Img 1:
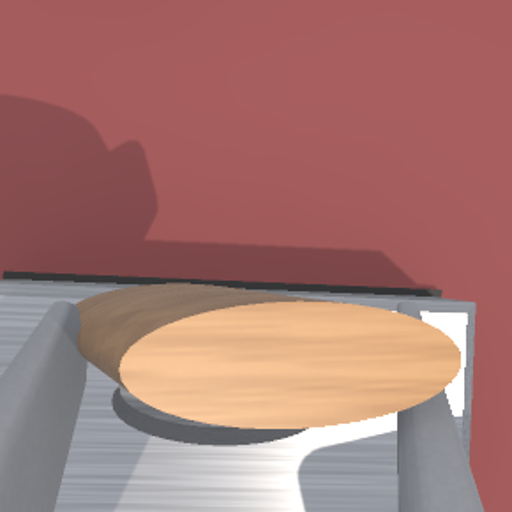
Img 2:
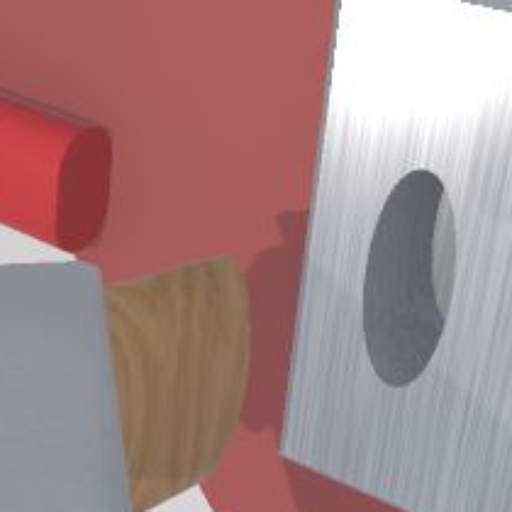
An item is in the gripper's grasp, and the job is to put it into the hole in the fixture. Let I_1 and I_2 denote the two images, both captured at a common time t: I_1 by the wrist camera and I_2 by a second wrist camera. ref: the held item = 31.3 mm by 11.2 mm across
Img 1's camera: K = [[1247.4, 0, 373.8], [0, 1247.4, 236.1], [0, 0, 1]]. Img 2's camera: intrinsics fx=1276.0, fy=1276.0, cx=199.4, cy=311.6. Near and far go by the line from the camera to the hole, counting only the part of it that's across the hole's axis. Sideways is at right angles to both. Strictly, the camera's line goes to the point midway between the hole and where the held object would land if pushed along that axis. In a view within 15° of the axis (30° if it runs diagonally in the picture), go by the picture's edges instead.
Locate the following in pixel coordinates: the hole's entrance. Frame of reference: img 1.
[219, 403]

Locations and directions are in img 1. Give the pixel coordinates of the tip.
[175, 325]

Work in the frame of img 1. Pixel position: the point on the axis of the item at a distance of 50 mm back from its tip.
[270, 355]

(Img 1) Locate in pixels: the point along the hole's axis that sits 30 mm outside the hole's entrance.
[225, 428]

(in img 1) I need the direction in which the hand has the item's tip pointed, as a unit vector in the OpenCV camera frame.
[-0.33, 0.01, 0.94]

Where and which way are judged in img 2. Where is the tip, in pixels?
[209, 371]

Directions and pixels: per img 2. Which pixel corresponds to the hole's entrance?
[407, 282]

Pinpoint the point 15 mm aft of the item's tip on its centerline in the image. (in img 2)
[140, 399]

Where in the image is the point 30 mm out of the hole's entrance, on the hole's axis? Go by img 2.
[294, 365]

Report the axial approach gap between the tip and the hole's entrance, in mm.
28 mm

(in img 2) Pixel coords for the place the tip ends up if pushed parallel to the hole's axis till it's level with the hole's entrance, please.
[318, 298]

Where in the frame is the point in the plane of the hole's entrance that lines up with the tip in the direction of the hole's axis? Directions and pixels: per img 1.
[177, 316]

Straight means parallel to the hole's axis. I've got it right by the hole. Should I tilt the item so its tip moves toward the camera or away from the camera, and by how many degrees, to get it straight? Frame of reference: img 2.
Tip toward the camera, 8°

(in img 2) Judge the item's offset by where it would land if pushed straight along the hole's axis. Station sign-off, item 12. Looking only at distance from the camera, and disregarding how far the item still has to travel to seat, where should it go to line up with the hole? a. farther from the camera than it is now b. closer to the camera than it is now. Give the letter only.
b

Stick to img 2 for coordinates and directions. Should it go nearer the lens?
Yes

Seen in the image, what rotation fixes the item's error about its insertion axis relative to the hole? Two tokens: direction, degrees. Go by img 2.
clockwise 3

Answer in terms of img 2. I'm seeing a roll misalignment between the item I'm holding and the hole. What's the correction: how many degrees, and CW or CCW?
3° CW

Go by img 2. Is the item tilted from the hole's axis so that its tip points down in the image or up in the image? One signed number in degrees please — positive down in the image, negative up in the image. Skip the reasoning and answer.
7

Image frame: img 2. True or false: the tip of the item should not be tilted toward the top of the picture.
False

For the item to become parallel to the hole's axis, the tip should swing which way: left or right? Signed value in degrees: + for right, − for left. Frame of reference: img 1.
11

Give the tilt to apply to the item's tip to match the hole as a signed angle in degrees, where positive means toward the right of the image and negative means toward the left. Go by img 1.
+11°
